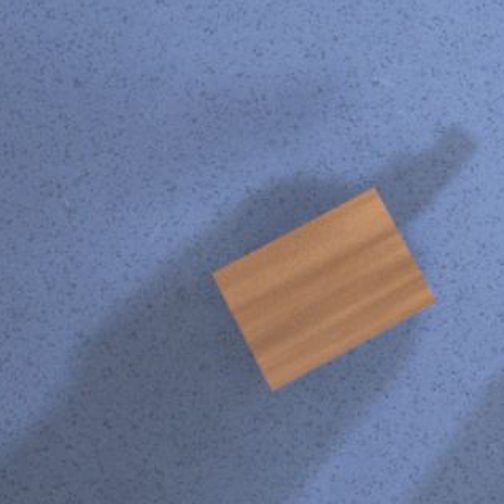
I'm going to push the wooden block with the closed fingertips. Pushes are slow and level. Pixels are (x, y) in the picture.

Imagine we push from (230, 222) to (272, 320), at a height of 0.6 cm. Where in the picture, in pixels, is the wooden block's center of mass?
(326, 286)

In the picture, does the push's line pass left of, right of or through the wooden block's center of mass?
Left of it

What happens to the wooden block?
It slides, and turns counterclockwise by about 40° (seen from above).
